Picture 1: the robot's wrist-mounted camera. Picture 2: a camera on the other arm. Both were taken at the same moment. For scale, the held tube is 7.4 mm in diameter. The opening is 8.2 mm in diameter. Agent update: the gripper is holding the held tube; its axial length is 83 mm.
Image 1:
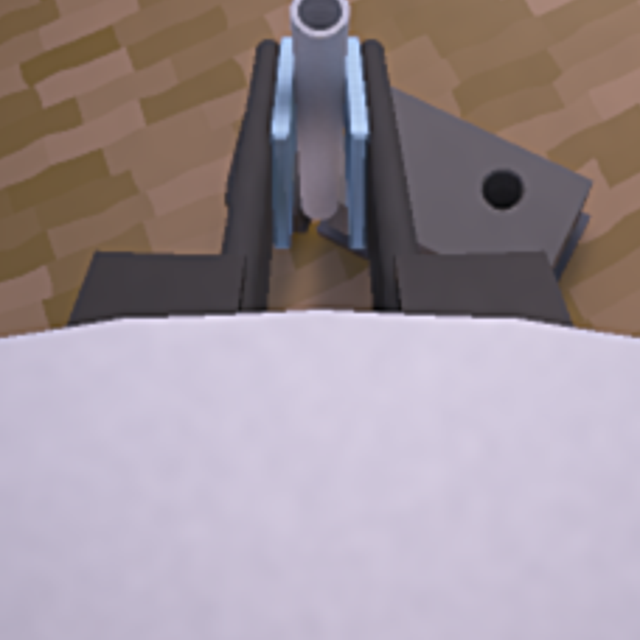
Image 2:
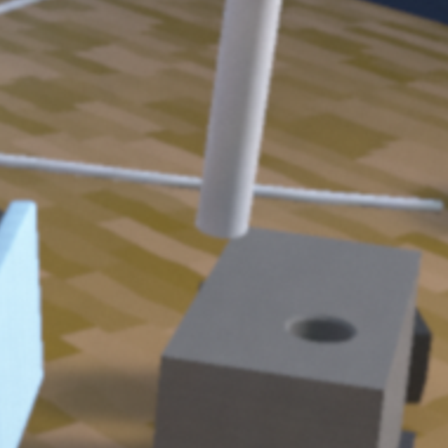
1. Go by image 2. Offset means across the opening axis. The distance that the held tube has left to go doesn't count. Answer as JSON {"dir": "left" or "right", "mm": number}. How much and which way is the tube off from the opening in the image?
{"dir": "left", "mm": 15}
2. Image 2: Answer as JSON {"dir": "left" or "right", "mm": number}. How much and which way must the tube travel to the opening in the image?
{"dir": "right", "mm": 15}
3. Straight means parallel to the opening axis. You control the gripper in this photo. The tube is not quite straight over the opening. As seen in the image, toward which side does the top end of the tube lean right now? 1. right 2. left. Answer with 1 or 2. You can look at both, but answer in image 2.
1
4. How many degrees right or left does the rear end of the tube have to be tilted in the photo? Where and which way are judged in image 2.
2.7° left.
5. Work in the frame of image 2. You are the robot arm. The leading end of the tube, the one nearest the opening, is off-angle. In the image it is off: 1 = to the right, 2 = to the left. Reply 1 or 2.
2
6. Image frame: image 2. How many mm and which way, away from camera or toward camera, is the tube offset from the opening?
33 mm away from the camera.
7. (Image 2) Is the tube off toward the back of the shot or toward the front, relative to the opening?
Toward the back
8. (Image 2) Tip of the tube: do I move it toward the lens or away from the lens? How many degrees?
Toward the lens, 7.0°
